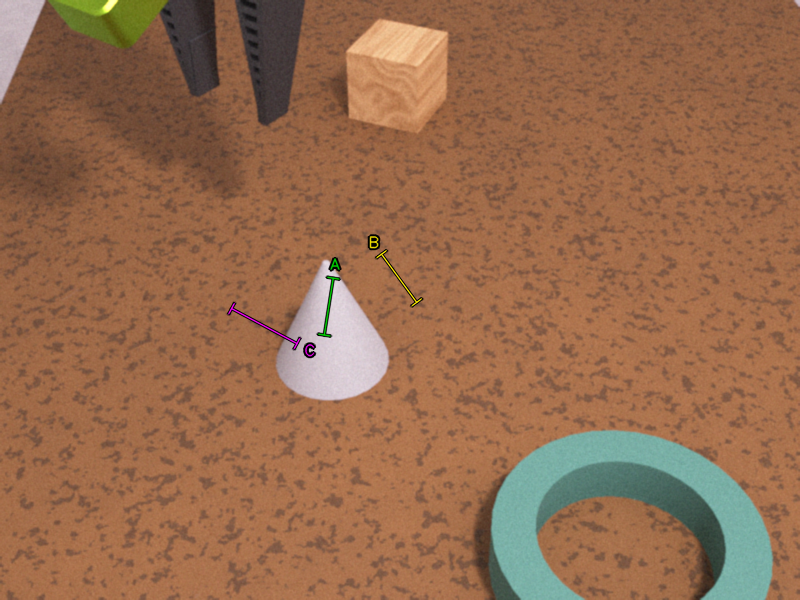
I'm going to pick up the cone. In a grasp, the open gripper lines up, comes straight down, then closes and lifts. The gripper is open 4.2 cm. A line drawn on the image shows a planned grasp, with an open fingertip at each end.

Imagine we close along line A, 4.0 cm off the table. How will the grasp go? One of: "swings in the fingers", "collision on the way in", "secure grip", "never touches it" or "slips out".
secure grip
